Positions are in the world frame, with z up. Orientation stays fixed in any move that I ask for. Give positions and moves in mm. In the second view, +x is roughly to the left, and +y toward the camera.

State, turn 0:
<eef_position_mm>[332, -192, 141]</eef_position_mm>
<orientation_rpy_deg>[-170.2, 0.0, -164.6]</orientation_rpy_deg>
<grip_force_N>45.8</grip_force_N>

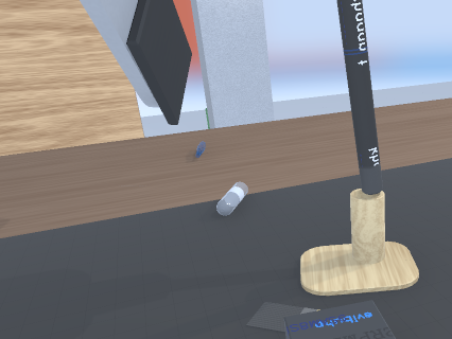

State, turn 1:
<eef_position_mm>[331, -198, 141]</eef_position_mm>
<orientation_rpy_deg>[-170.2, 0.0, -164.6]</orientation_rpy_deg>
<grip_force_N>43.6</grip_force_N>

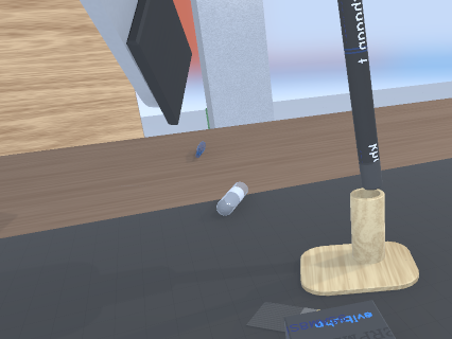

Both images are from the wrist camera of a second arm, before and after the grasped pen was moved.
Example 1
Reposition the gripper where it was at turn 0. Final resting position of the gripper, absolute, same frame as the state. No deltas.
[332, -192, 141]
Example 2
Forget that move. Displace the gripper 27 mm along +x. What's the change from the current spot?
[27, 0, 0]
